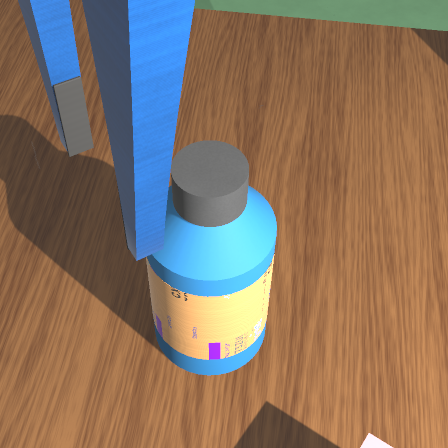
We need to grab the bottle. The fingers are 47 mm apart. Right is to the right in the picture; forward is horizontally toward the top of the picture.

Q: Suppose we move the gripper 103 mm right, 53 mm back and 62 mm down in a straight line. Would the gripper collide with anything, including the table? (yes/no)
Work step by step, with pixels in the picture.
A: Path of the gripper's tip: (109, 195) to (393, 417)
Height above the table: 109 mm to 47 mm
After 39 mm, a finger hits the bottle at (175, 213).
Answer: yes
